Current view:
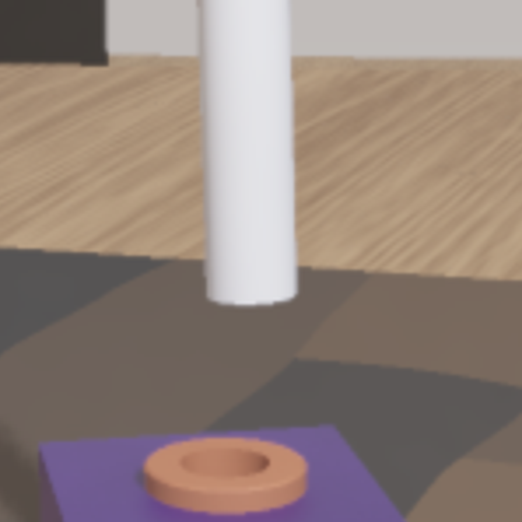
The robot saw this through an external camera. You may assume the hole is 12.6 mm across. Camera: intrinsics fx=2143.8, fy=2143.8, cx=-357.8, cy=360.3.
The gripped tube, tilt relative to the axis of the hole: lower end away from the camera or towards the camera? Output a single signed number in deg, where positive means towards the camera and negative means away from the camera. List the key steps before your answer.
If it were straight, the gripped tube would be seen about 75° from end-on
It's seen about 77° from end-on
Its back end leans 77 - 75 = 2° away from the camera, so its lower end points towards the camera
Final answer: 2
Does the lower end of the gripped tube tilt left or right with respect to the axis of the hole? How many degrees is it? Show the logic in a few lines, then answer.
Lower end at [251, 293]
30 mm back along its center line: [245, 81]
If it were straight, that would be at [249, 82]
The difference has a component of 4.3 px left
At about 7.58 px/mm, that's 4.3 / 7.58 = 0.6 mm
Its back end leans asin(0.6 / 30) = 1° that way, so its lower end points right
Final answer: 1° right
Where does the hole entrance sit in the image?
[224, 462]
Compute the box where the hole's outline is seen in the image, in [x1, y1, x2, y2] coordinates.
[179, 448, 270, 477]
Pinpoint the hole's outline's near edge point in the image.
[224, 477]
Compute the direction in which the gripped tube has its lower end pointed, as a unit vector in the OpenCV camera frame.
[0.10, 0.96, 0.24]
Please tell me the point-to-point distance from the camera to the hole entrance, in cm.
31.9 cm
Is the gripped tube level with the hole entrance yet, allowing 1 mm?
No
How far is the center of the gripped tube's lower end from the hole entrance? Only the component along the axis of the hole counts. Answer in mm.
24.5 mm
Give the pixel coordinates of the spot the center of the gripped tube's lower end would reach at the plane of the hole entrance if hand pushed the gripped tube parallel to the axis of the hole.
[252, 457]
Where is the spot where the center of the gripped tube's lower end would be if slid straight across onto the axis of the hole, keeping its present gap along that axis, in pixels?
[222, 298]
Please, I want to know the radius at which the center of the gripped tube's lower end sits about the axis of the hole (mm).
4.4
